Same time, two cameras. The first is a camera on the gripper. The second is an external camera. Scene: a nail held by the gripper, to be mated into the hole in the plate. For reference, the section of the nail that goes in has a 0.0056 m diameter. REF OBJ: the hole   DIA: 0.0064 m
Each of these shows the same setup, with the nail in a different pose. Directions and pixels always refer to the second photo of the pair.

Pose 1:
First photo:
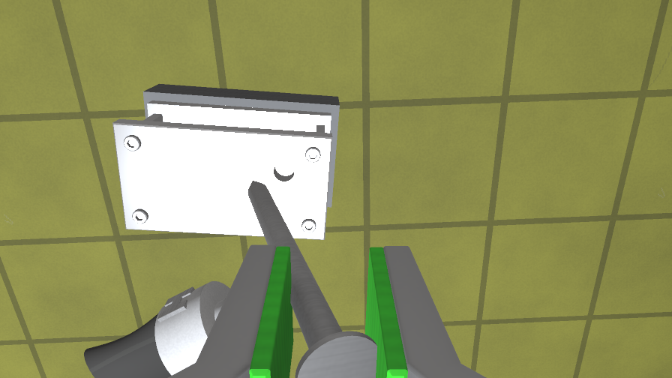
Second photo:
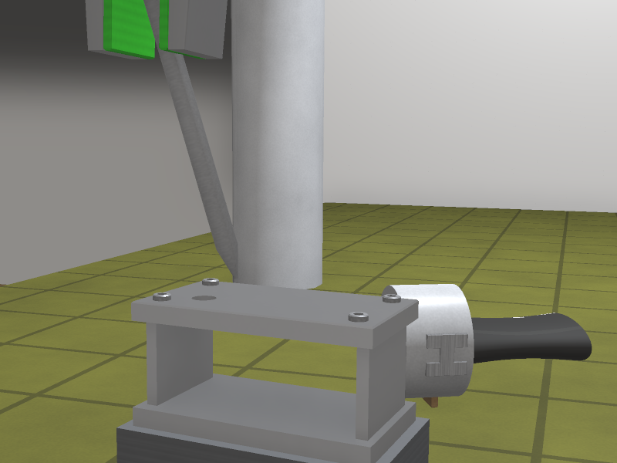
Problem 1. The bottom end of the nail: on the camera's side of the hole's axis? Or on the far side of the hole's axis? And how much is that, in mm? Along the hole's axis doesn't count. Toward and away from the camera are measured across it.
Camera's side, 3 mm
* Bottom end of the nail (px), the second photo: (236, 278)
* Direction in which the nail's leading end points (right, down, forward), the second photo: [0.28, 0.96, 0.04]
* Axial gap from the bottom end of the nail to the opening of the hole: 5 mm

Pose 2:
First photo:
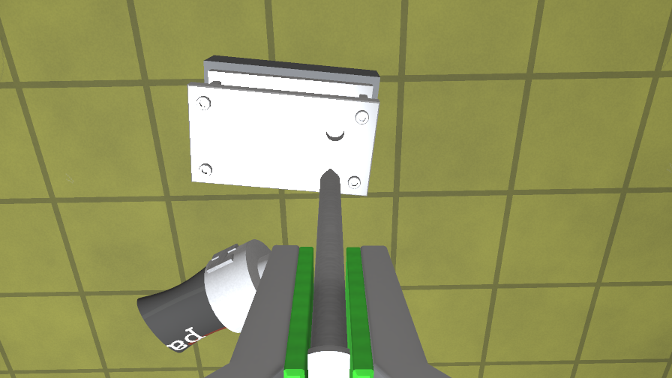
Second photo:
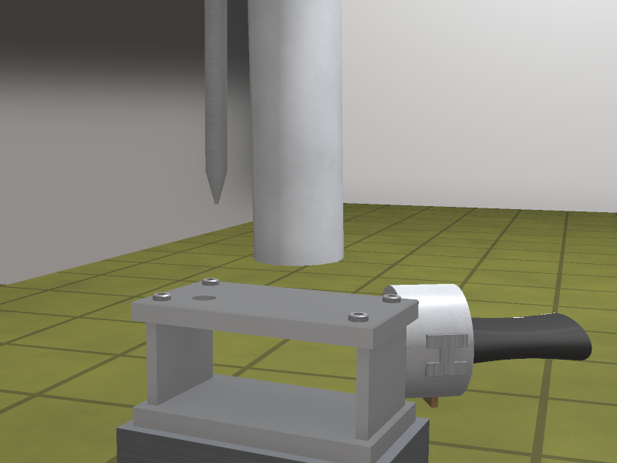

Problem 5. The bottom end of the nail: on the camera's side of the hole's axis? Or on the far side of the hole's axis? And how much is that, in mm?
Far side, 3 mm
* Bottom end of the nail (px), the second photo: (216, 204)
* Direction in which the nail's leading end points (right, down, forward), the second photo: [-0.01, 0.99, 0.11]
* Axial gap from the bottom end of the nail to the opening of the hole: 24 mm

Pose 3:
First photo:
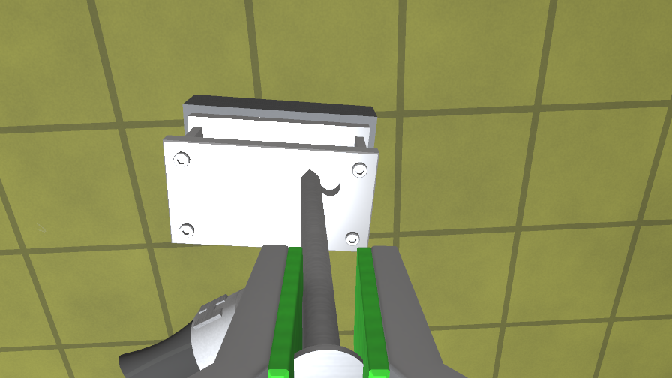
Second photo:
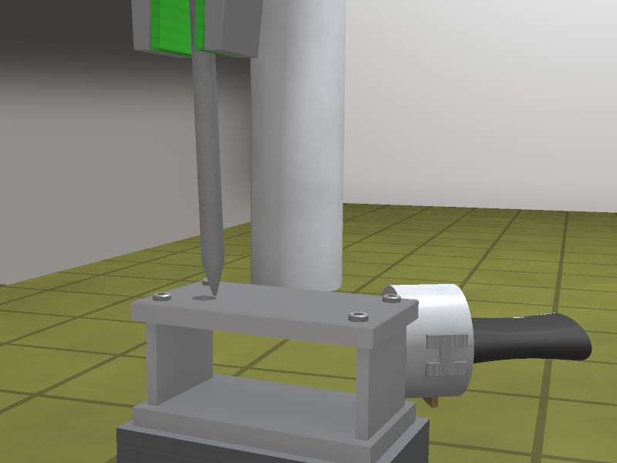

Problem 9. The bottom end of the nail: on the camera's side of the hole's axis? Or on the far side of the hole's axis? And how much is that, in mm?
Camera's side, 9 mm
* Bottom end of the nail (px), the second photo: (214, 295)
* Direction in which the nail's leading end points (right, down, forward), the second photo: [0.03, 0.99, 0.10]
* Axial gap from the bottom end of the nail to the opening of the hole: 2 mm

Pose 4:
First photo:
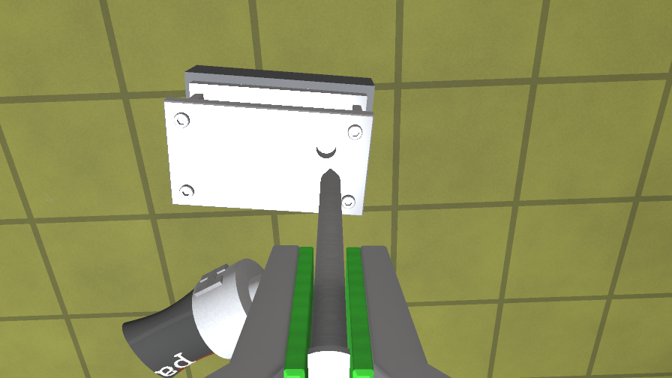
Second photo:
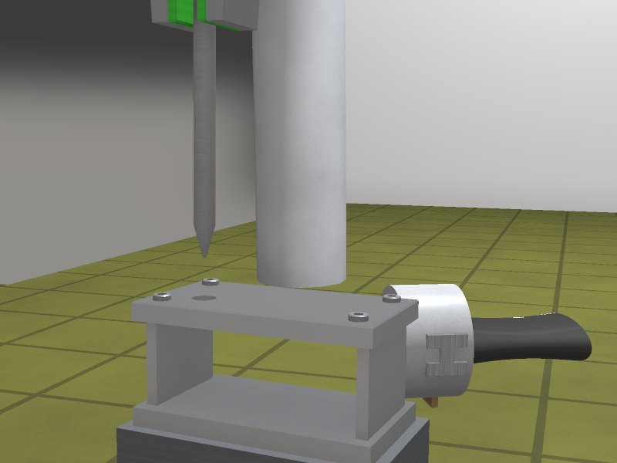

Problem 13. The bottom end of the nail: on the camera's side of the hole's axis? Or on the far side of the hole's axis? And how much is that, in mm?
Far side, 3 mm
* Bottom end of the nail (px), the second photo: (204, 257)
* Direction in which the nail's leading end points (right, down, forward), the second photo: [-0.02, 0.99, 0.12]
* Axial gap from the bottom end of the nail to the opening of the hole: 10 mm

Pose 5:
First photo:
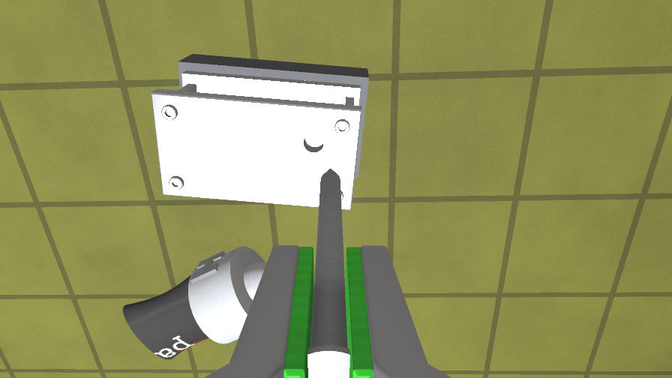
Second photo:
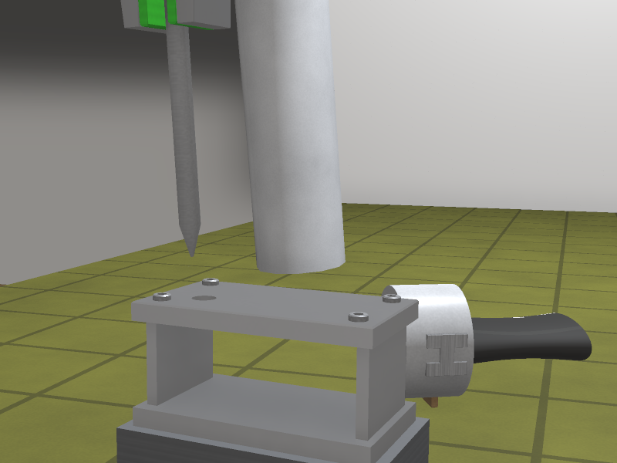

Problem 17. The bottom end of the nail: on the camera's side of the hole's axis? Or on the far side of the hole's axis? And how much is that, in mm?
Far side, 7 mm
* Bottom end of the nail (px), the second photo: (192, 256)
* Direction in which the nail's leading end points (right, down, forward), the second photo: [0.04, 0.99, 0.14]
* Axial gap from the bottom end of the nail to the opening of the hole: 10 mm
